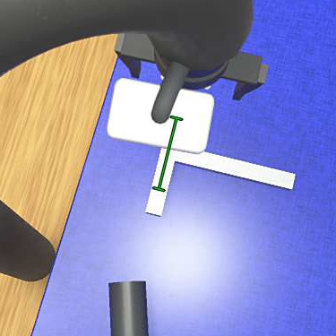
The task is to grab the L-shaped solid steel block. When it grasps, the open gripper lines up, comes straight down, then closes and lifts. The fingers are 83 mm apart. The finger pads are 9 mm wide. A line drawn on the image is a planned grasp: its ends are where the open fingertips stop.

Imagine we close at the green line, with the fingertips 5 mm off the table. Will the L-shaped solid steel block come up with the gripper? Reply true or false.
false
